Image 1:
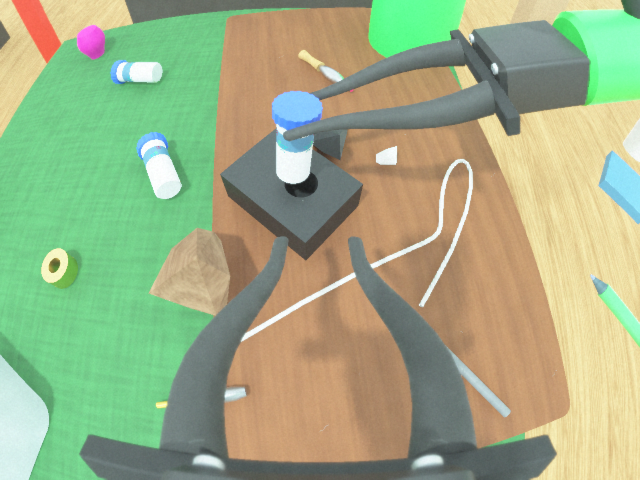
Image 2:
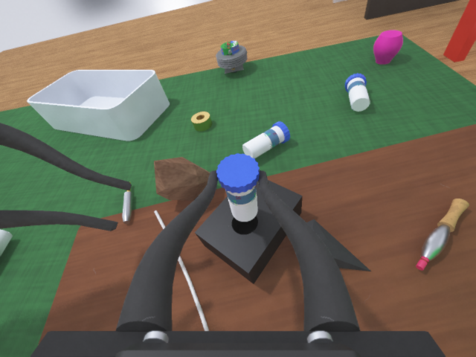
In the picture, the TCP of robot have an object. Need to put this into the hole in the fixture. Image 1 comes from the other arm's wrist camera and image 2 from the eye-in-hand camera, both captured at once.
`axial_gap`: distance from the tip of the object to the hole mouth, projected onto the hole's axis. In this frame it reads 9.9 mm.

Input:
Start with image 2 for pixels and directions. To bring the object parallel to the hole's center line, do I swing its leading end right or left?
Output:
Right

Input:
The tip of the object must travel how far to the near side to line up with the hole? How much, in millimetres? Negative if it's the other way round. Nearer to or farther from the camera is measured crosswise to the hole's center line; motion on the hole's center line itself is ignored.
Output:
4

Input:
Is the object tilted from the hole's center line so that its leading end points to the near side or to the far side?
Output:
Far side

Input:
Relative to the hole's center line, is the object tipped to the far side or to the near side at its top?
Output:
Near side
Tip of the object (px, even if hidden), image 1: (292, 171)
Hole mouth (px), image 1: (301, 183)
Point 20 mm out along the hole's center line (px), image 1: (300, 163)
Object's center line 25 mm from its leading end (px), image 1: (294, 142)
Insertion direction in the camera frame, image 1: [-0.02, 0.40, 0.91]
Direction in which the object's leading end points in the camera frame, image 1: [-0.10, 0.47, 0.88]
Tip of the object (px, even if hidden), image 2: (244, 210)
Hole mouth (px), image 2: (244, 222)
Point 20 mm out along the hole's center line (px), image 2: (240, 209)
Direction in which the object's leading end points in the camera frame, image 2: [0.10, 0.58, 0.81]
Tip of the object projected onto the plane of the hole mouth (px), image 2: (246, 216)
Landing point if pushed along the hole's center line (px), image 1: (293, 180)

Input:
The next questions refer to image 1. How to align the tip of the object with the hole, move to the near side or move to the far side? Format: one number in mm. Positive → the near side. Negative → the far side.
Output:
2

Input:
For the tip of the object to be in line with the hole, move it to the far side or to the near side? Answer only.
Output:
Near side
